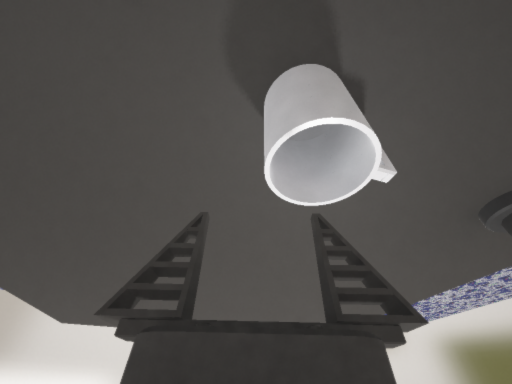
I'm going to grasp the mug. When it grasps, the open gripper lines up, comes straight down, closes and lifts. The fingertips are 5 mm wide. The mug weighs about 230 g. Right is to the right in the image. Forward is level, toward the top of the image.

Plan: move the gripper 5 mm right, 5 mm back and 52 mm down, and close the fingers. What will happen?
It's held firmly, and lifts cleanly.

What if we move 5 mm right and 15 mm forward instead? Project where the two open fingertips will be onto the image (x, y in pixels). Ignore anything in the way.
(213, 197) and (327, 199)

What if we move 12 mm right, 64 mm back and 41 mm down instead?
(241, 221) and (305, 222)
